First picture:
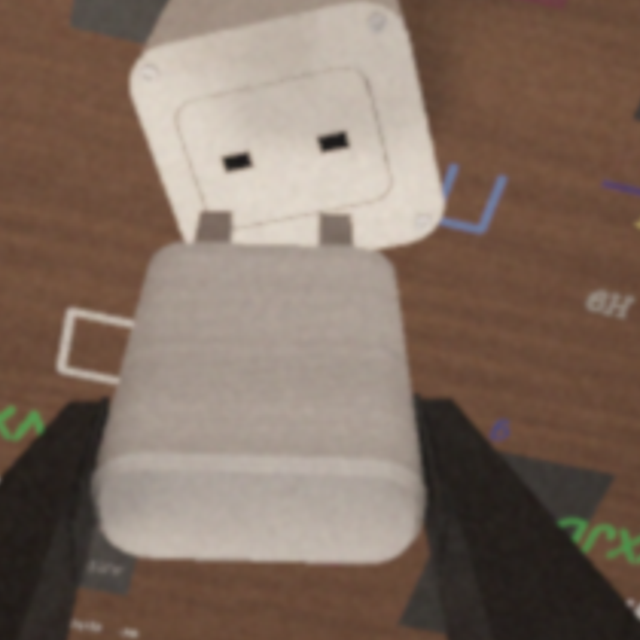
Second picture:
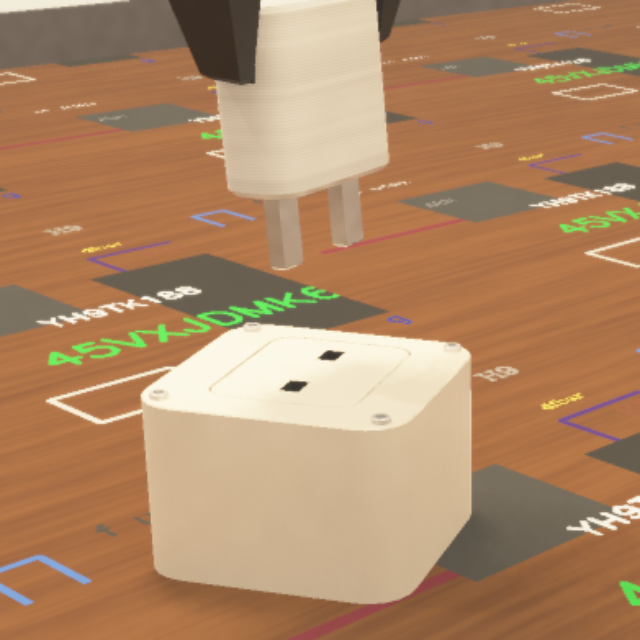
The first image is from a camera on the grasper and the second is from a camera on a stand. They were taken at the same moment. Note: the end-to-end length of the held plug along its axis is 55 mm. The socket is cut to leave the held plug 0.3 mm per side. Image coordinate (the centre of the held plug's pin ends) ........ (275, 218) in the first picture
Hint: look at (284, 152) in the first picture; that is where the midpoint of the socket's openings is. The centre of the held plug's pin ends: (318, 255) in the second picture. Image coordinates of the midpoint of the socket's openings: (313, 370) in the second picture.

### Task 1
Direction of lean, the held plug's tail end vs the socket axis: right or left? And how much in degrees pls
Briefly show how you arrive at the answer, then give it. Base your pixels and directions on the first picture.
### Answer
Tip at (275, 218)
50 mm back along its center line: (260, 477)
If it were straight, that would be at (256, 459)
The difference has a component of 5.0 px right
At about 7.87 px/mm, that's 5.0 / 7.87 = 0.6 mm
Its tail end leans asin(0.6 / 50) = 1° that way, so its tip points left
So: 1 degree right

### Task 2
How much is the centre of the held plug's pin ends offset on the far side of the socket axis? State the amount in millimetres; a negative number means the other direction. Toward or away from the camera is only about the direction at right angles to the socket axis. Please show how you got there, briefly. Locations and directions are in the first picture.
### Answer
The first picture: tip at (275, 218), socket at (284, 152)
The second picture: tip at (318, 255), socket at (313, 370)
Let g be the gap along the axis, d the offset away from the first picture's camera, and s the offset to the right in the first picture
s ≈ -0.8 mm
In the first picture it looks 12.3 mm out along the axis: 0.52 g + 0.85 d = 12.3
In the second picture it looks 25.3 mm out along the axis: 0.94 g + 0.21 d - 0.25 s = 25.3
Solving: g = 27.2 mm, d = -2.2 mm
So: -2.2

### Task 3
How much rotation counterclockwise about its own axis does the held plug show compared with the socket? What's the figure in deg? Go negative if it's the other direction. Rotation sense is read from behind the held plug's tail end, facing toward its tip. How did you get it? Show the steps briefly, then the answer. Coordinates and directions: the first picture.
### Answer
Across its tip, its midline runs from (200, 216) to (351, 220)
Matched to the socket, that would run from (203, 232) to (349, 204)
So it's rolled about 15° clockwise
So: -15

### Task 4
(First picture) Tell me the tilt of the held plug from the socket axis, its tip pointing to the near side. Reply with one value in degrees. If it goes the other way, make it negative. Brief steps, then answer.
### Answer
Tip at (275, 218)
50 mm back along its center line: (260, 477)
If it were straight, that would be at (256, 459)
The difference has a component of 18.9 px to the far side
At about 5.65 px/mm, that's 18.9 / 5.65 = 3.3 mm
Its tail end leans asin(3.3 / 50) = 4° that way, so its tip points to the near side
So: 4
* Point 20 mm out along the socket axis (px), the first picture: (281, 205)
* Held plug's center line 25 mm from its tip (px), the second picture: (307, 141)
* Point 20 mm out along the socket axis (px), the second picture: (309, 284)
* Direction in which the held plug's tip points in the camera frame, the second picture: [0.03, 0.93, 0.36]
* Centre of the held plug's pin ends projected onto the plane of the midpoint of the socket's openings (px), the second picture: (322, 371)
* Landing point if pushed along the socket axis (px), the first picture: (281, 143)

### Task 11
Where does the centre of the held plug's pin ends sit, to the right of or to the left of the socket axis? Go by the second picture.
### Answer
Right
